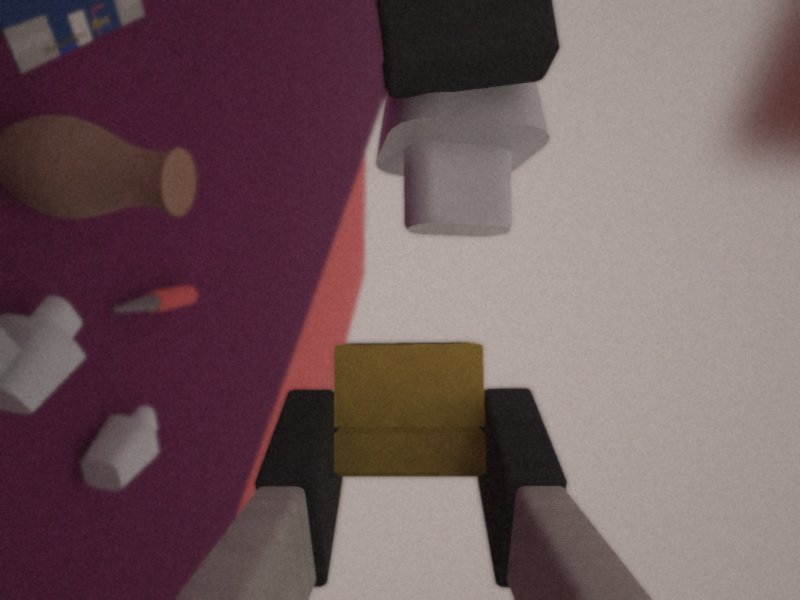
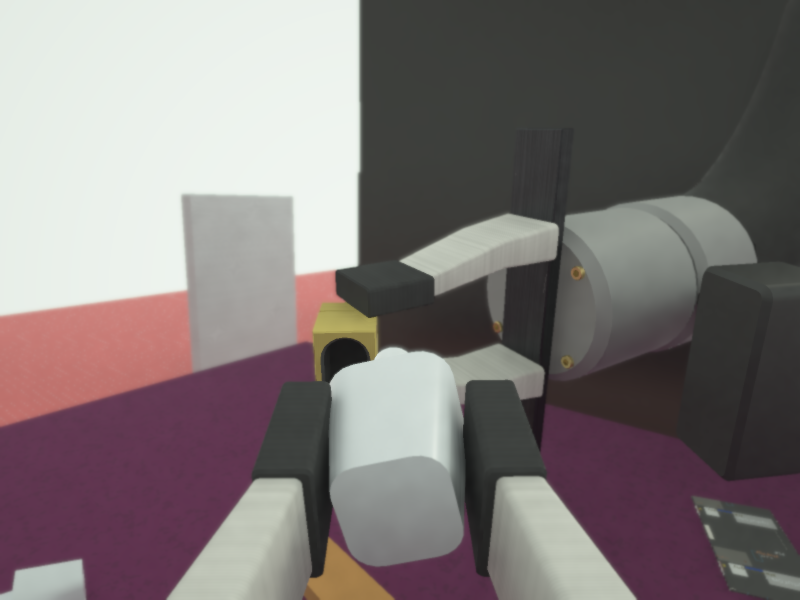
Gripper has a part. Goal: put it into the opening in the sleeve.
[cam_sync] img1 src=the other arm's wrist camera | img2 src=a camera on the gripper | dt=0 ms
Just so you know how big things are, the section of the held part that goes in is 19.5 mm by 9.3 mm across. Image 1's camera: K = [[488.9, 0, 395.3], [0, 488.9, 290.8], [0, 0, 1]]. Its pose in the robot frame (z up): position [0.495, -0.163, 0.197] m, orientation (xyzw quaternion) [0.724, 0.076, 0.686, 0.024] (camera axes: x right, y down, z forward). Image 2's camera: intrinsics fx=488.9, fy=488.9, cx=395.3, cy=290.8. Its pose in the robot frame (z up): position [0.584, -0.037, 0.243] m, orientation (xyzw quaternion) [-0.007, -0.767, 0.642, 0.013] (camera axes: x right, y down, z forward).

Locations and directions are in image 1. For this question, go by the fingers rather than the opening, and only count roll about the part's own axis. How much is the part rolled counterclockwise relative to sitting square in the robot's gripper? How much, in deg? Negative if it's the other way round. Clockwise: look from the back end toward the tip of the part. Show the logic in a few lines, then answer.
Across its tip, its midline runs from [408, 228] to [507, 232]
Square in the fingers, that would run from [406, 231] to [511, 229]
So it's rolled about 13° counterclockwise
So: 13

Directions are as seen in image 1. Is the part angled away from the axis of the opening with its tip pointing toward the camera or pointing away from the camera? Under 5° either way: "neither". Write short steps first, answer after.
If it were straight, the part would be seen about 101° from end-on
It's seen about 103° from end-on
Its back end leans 103 - 101 = 2° away from the camera, so its tip points toward the camera
So: neither

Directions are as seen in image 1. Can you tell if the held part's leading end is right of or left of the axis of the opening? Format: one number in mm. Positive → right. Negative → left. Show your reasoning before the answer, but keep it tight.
Tip at [459, 230], opening at [408, 343]
Gap along the axis ≈ 19.9 mm
Pushed straight in, it lands at [461, 345]
Its miss has a component of 52.8 px right
Scale that way ≈ 5.39 px/mm
Offset = 52.8 / 5.39 = 9.8 mm
So: 9.8

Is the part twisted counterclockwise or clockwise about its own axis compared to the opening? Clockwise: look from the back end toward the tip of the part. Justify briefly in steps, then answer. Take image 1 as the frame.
Across its tip, its midline runs from [408, 228] to [507, 232]
Matched to the opening, that would run from [406, 231] to [511, 229]
So it's rolled about 13° counterclockwise
So: counterclockwise

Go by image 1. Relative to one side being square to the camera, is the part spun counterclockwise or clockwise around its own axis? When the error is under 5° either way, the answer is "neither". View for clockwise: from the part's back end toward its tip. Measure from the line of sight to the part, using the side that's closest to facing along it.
counterclockwise

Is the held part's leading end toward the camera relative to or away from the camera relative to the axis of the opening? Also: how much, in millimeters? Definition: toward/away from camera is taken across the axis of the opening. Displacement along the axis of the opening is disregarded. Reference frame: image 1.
toward, 13.6 mm

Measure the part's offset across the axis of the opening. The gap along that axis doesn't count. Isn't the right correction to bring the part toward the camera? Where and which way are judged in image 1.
No
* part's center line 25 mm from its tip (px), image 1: [455, 94]
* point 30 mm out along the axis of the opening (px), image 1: [406, 196]
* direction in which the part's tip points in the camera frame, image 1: [0.01, 0.99, -0.11]
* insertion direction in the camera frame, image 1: [0.01, 1.00, -0.08]
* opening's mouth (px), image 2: [346, 376]
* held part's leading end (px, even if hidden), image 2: [398, 382]
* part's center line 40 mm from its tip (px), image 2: [397, 511]
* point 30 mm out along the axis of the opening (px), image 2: [336, 443]
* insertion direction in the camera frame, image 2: [-0.02, -0.33, 0.95]
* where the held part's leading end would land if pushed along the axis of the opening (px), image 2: [396, 346]
